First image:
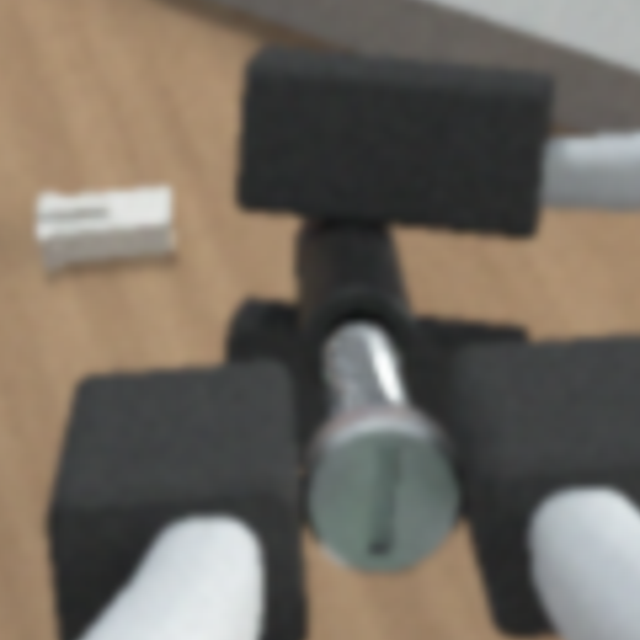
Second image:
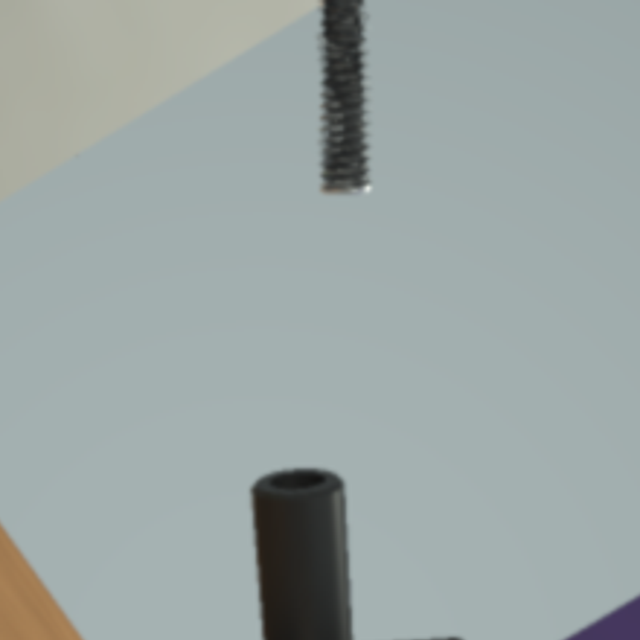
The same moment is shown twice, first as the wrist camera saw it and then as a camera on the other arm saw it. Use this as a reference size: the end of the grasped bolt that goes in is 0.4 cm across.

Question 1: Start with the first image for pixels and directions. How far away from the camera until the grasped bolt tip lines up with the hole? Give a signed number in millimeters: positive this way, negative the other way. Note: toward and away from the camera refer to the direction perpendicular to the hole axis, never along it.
+5.2
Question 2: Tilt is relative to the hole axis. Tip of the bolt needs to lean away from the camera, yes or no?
No
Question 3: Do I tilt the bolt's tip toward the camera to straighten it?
Yes.
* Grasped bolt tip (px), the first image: (360, 359)
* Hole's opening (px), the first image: (360, 344)
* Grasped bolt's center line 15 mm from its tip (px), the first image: (372, 433)
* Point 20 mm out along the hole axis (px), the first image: (377, 441)
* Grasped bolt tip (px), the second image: (346, 190)
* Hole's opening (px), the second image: (297, 480)
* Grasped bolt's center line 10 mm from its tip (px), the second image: (343, 42)
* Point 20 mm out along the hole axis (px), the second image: (279, 216)
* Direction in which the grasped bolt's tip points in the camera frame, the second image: [0.04, 0.91, 0.42]
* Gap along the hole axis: 21.2 mm
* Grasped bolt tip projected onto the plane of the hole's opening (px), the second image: (359, 470)
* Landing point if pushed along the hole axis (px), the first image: (344, 265)
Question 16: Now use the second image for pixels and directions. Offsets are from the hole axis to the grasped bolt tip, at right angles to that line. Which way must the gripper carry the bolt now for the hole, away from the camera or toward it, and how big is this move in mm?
Toward the camera, 1.7 mm.
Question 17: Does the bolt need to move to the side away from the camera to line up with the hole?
No
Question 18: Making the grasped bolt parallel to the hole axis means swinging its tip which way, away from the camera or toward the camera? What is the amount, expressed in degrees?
1° away
